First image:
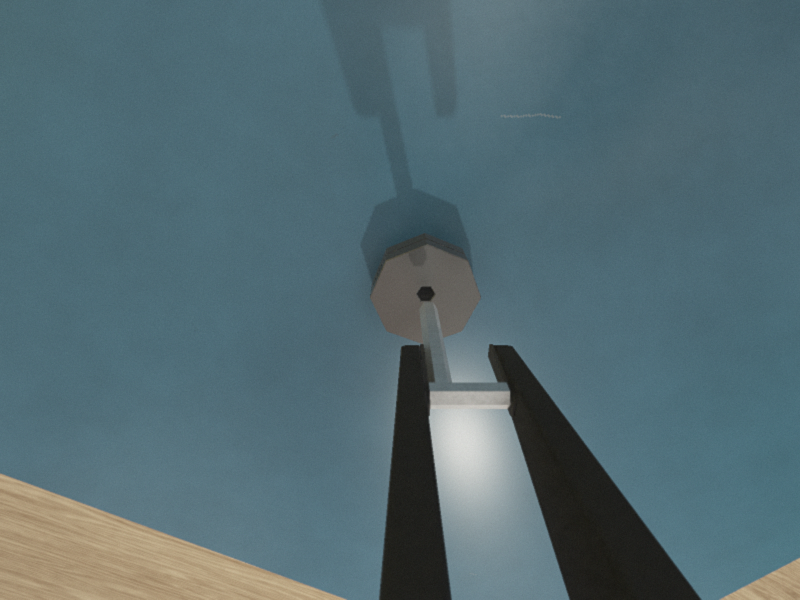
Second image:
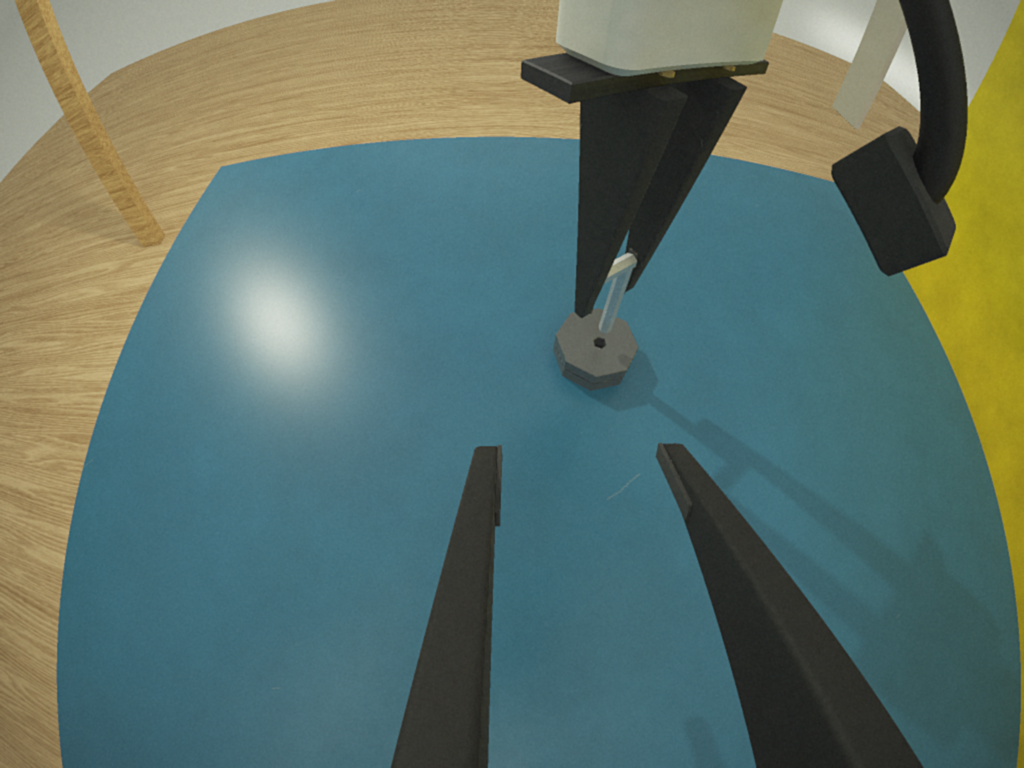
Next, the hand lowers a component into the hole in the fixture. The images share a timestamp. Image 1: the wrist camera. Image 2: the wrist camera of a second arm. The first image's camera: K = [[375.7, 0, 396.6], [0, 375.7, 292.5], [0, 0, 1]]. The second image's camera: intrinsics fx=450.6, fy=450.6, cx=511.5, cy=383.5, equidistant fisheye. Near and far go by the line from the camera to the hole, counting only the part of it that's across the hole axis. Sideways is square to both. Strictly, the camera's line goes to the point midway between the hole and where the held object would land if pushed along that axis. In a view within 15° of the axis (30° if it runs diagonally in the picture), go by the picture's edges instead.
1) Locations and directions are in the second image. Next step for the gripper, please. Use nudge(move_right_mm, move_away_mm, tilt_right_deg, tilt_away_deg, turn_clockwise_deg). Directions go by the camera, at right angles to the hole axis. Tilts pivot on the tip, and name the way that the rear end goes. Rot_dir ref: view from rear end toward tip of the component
nudge(0.1, 0.0, 0, 0, 0)
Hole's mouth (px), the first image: (425, 294)
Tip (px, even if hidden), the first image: (428, 308)
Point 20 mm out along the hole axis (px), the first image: (429, 317)
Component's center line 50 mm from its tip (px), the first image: (441, 393)
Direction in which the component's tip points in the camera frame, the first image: [0.00, -0.43, 0.90]
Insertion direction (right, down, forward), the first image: [0.00, -0.43, 0.90]
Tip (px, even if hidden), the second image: (604, 328)
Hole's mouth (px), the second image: (600, 342)
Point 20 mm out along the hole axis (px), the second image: (607, 321)
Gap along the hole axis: 12.9 mm
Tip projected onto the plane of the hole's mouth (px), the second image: (600, 342)
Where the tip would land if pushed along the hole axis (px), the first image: (425, 294)
